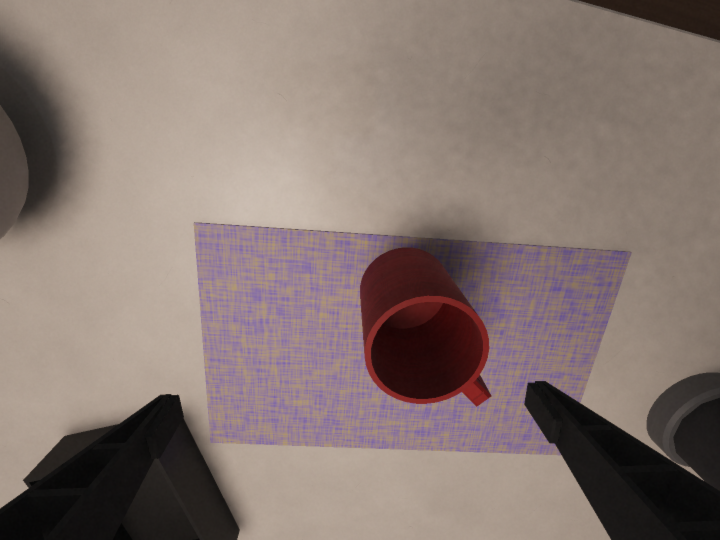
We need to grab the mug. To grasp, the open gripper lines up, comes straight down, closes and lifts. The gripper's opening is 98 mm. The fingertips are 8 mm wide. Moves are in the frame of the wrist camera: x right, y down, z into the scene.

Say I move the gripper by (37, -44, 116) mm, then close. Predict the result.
The fingers miss it, and close on air.

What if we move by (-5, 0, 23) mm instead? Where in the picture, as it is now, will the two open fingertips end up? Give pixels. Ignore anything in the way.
(198, 381) and (480, 371)

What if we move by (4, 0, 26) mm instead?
(227, 378) and (503, 369)

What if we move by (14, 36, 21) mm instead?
(252, 489) and (537, 477)

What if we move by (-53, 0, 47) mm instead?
(107, 363) and (346, 355)

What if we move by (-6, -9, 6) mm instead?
(172, 366) and (496, 355)

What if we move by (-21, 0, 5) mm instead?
(117, 399) and (446, 387)
